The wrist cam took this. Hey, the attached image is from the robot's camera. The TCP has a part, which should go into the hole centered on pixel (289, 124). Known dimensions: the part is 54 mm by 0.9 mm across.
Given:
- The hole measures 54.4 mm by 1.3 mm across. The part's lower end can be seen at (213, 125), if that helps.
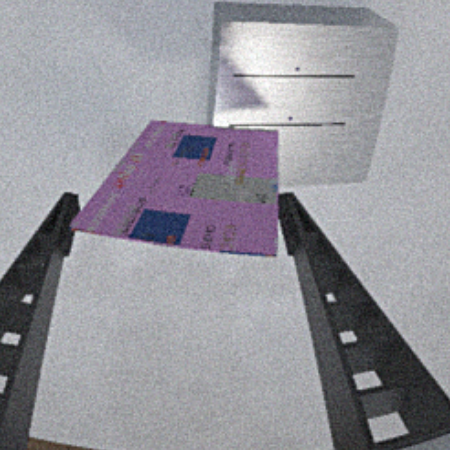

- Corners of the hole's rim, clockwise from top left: (231, 123), (344, 122), (343, 125), (230, 126)
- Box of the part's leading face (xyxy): [154, 119, 275, 130]
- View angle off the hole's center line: 31.9°
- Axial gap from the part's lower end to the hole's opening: 5.8 mm
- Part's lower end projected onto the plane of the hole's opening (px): (212, 119)
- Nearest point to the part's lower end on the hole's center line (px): (292, 131)

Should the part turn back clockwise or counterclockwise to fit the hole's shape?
clockwise

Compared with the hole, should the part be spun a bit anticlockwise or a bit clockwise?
clockwise

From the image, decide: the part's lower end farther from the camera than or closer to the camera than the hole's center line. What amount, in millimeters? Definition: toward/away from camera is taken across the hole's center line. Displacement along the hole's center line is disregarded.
14.9 mm closer

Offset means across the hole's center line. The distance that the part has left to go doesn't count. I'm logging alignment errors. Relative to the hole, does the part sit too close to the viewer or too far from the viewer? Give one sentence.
It sits too close to the viewer.

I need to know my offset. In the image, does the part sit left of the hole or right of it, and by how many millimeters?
Left of it, 30.9 mm

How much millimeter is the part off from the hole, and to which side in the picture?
30.9 mm to the left

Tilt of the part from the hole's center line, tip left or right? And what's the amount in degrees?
9.0° right

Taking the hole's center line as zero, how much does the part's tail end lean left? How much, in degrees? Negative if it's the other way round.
+9.0

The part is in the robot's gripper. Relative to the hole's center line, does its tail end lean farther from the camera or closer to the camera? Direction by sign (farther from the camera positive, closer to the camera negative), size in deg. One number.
-11.0

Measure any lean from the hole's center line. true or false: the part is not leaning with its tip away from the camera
false
